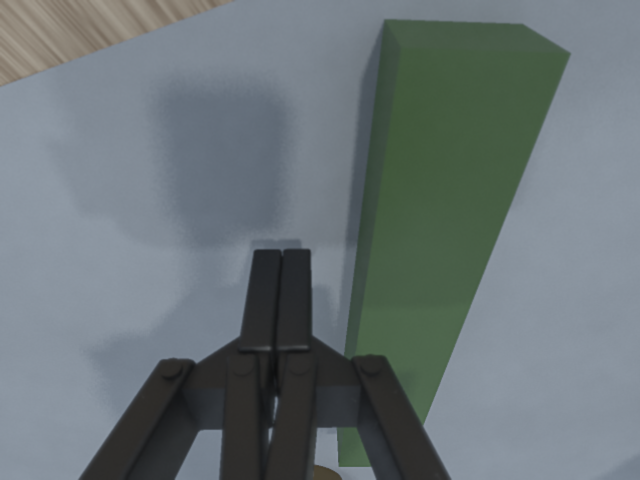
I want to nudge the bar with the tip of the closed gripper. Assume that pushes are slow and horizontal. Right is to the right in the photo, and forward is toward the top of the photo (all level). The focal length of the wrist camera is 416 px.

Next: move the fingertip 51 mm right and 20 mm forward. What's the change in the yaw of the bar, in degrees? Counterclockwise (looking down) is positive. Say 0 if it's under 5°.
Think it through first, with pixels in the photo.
The push goes from (284, 274) to (467, 219).
In the photo, it goes mostly right.
The center of mass is at (399, 320). Projected to the push's height, it's at (401, 329).
The push's line passes above the center of mass.
Pushing right, above the center of mass, turns it clockwise.
Answer: -20
